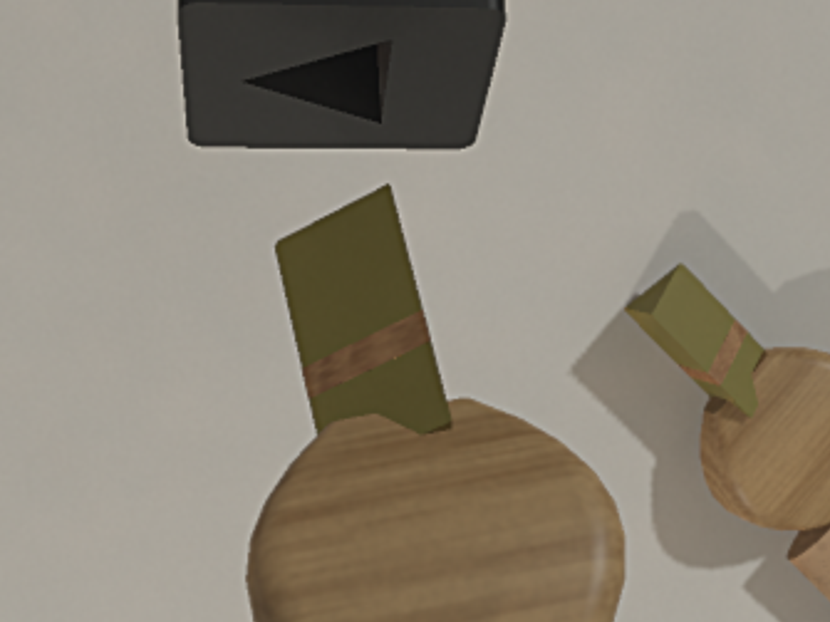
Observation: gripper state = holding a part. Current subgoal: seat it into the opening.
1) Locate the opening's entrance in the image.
(338, 82)

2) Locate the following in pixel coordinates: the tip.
(350, 228)

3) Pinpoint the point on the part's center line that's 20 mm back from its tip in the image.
(409, 464)

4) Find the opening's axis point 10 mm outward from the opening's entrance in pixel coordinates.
(343, 207)

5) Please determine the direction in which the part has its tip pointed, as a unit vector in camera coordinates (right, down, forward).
[-0.23, -0.89, 0.38]

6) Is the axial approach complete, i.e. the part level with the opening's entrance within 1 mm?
no

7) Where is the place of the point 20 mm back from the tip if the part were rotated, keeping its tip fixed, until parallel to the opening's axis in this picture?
(361, 488)

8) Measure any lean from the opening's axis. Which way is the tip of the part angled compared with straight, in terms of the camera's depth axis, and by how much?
Away from the camera, 10°

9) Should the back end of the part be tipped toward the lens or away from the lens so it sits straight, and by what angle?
Away from the lens, 10°

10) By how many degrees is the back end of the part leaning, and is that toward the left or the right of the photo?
10°, toward the right.

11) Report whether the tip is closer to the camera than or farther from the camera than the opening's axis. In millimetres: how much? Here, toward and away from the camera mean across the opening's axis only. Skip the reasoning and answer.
2 mm farther

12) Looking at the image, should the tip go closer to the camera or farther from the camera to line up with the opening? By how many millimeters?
2 mm closer

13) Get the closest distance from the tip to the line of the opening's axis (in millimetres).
2
